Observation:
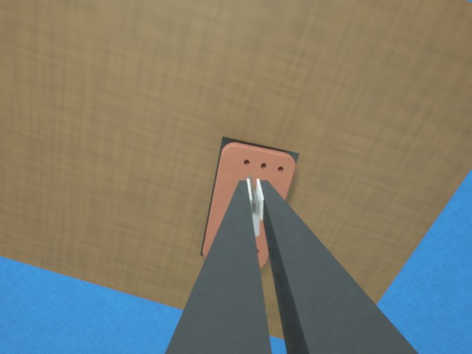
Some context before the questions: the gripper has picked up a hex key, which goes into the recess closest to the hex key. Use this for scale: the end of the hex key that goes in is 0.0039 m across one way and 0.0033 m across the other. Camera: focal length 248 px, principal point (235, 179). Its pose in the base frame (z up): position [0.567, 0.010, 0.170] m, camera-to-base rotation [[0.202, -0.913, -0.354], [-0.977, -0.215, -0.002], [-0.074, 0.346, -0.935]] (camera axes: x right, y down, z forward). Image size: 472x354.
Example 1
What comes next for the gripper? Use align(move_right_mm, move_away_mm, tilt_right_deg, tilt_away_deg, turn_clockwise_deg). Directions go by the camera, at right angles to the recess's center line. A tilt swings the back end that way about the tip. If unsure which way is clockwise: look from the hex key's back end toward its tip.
align(-0.3, 1.1, -1, 2, 12)
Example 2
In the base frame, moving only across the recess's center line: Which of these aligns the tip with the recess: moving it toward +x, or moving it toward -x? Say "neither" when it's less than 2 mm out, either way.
neither
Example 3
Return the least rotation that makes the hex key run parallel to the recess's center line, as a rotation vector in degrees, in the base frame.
[0, -3, 0]
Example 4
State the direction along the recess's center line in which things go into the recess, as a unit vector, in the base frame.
[0.00, 0.08, -1.00]
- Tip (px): (249, 177)
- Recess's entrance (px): (246, 162)
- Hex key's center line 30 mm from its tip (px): (253, 198)
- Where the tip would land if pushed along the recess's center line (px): (246, 160)
